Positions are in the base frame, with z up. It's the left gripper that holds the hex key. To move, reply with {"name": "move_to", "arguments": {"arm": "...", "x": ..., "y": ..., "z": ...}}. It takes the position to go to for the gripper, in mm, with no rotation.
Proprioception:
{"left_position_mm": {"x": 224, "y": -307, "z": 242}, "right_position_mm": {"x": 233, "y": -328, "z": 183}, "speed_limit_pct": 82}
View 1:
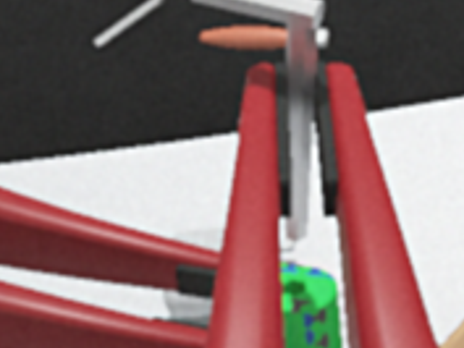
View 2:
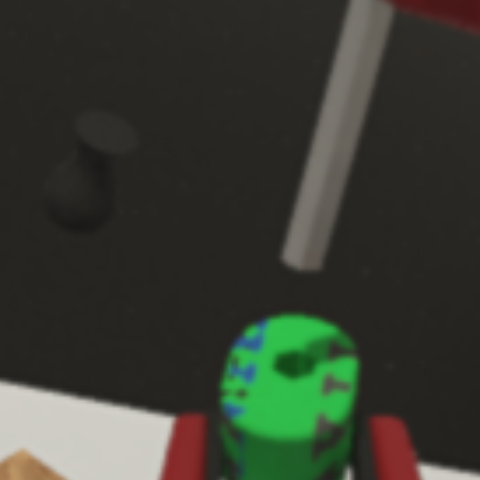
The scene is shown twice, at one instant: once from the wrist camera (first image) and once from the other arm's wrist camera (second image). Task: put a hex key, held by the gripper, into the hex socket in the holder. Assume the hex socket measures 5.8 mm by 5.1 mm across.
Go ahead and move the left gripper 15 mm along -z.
{"name": "move_to", "arguments": {"arm": "left", "x": 224, "y": -307, "z": 227}}
